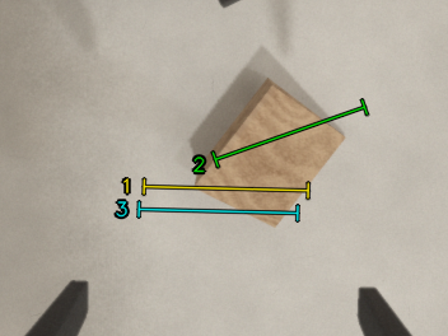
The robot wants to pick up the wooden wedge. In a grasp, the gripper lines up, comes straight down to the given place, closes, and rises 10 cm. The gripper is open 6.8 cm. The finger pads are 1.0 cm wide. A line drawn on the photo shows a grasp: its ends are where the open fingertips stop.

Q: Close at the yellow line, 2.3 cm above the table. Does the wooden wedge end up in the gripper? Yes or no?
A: No
